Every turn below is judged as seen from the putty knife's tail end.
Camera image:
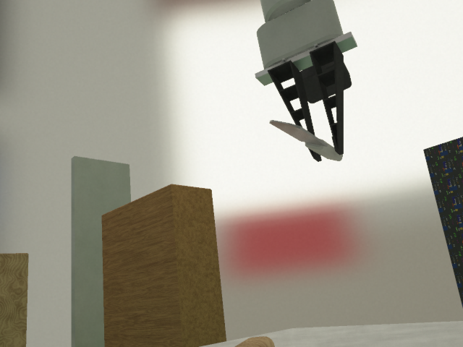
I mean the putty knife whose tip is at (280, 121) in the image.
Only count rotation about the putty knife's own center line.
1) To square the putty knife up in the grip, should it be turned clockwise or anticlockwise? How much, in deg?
clockwise, 30 degrees
